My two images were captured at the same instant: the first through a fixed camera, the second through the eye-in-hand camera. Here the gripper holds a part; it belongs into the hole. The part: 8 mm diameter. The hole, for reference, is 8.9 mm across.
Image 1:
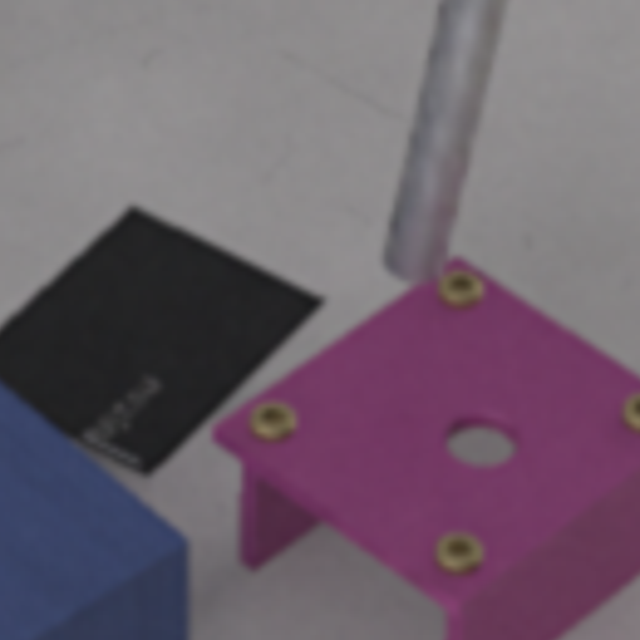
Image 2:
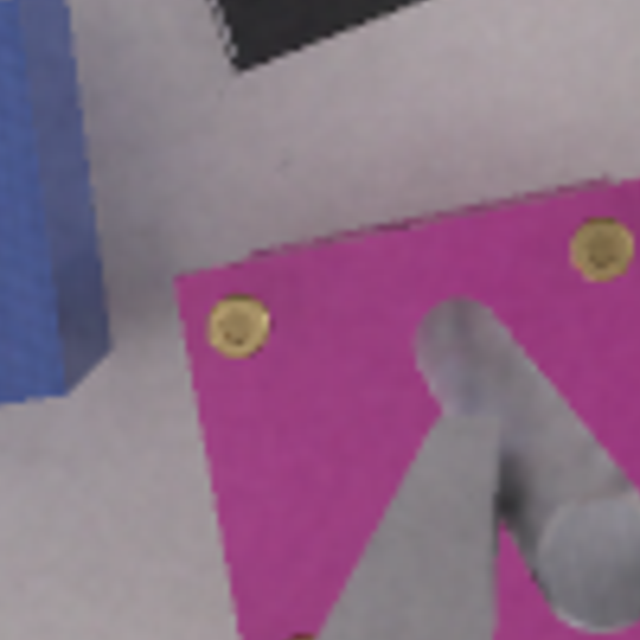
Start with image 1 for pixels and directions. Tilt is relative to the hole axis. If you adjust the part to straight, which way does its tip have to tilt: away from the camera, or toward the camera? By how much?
Away from the camera, 7 degrees
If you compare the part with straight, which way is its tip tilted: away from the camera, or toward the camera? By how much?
Toward the camera, 7 degrees
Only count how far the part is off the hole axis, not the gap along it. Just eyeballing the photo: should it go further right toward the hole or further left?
It should go further right.
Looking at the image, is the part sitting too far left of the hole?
Yes
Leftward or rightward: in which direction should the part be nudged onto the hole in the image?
Rightward
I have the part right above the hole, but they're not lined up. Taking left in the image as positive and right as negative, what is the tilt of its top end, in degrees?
-7°
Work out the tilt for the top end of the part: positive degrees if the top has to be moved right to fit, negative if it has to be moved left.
-7°
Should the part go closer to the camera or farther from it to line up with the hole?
Closer
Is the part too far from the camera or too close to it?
Too far from the camera, by 13.6 mm.
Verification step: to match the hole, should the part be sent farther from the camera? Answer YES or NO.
NO
